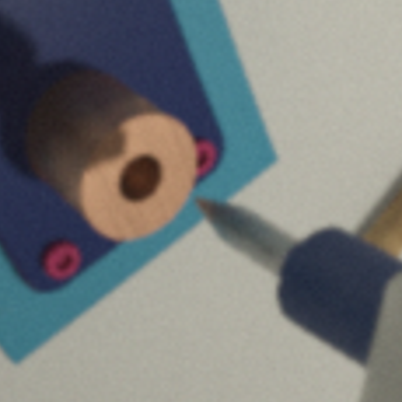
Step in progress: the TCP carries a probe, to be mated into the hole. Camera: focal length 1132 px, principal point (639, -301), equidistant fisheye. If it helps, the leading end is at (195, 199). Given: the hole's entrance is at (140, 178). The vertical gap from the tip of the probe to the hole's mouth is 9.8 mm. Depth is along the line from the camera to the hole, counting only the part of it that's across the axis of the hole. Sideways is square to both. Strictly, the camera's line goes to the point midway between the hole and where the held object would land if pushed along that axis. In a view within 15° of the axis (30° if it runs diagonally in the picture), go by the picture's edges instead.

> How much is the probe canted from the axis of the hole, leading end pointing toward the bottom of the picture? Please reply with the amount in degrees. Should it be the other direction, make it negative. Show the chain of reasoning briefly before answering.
Leading end at (195, 199)
20 mm back along its center line: (326, 281)
If it were straight, that would be at (324, 290)
The difference has a component of 8.6 px toward the top of the picture
At about 10.3 px/mm, that's 8.6 / 10.3 = 0.8 mm
Its tail end leans asin(0.8 / 20) = 2° that way, so its leading end points toward the bottom of the picture
Final answer: 2
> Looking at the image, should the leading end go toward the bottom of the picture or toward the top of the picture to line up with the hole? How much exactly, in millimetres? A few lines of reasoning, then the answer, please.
Leading end at (195, 199), hole at (140, 178)
Gap along the axis ≈ 9.8 mm
Pushed straight in, it lands at (144, 159)
Its miss has a component of 16.7 px toward the top of the picture
Scale that way ≈ 8.69 px/mm
Offset = 16.7 / 8.69 = 1.9 mm
Final answer: 1.9 mm down
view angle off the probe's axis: 45°
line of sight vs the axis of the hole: 44°
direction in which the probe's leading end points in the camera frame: [-0.84, -0.10, 0.53]
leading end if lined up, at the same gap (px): (192, 218)
